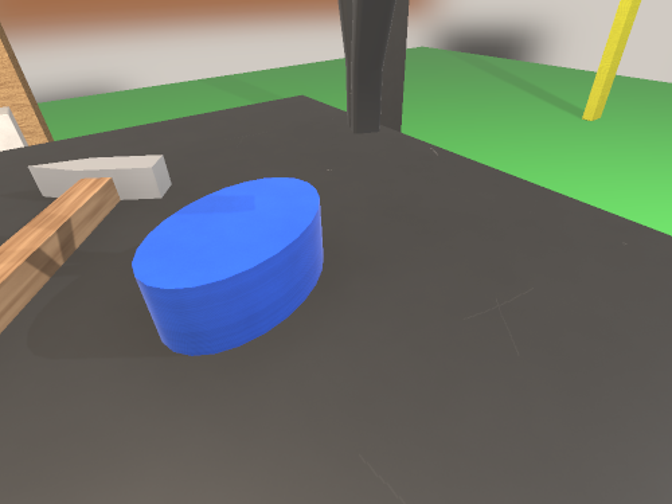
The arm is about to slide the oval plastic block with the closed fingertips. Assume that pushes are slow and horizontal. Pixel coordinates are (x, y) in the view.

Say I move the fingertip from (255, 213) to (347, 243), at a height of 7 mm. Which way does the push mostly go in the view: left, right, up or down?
right

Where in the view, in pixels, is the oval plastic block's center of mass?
(243, 253)

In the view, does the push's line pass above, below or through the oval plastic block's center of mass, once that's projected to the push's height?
Above it

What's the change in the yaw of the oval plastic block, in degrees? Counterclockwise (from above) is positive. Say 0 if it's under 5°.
-43
